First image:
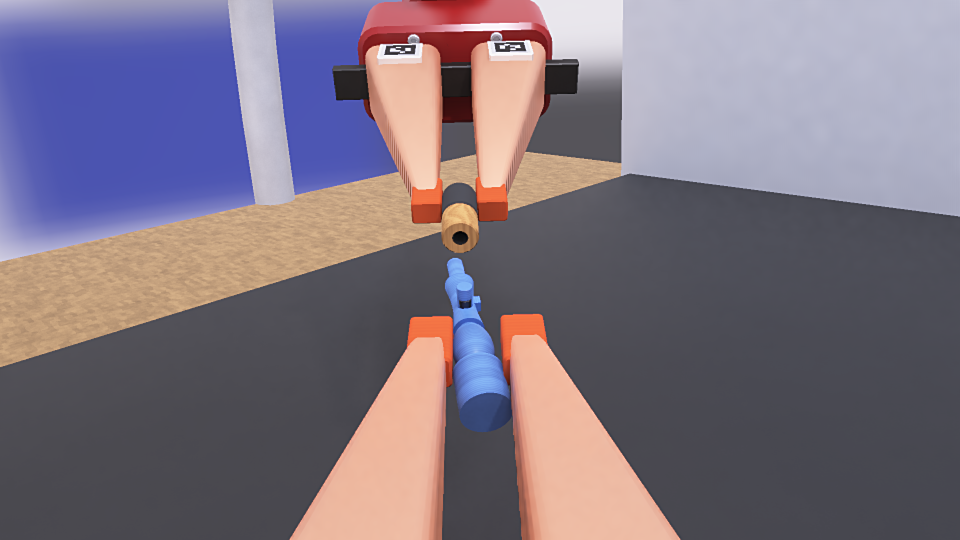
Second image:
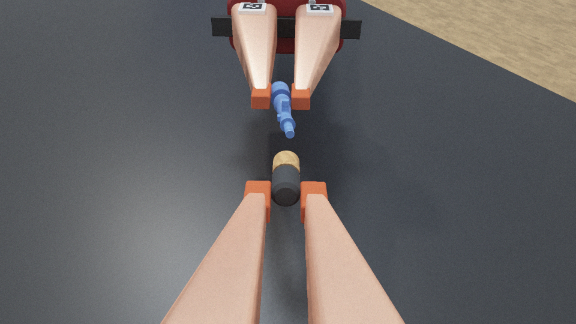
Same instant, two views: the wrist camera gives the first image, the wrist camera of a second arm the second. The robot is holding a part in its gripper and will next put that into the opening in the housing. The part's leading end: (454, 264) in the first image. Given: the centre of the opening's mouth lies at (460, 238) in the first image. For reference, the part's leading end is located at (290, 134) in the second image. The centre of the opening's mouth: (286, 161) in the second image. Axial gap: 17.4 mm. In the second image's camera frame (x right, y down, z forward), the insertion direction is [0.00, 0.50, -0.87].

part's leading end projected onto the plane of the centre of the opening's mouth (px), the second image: (290, 154)
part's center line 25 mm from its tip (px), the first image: (468, 326)
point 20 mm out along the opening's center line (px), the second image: (286, 138)

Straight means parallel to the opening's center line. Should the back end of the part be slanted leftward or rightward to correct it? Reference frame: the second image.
It should be slanted rightward.

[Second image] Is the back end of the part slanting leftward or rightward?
It slants leftward.
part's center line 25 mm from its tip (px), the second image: (284, 110)
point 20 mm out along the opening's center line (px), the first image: (461, 280)
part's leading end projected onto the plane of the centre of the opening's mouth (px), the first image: (454, 228)
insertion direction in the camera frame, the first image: [-0.04, -0.56, 0.82]
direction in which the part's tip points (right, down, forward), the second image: [0.11, 0.50, -0.86]

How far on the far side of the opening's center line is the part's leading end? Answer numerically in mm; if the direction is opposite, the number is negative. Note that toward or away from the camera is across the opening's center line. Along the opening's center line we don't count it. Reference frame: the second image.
-3.2

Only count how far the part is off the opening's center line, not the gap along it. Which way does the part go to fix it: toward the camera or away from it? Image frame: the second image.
Away from the camera, 3.2 mm.

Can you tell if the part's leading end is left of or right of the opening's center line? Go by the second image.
right
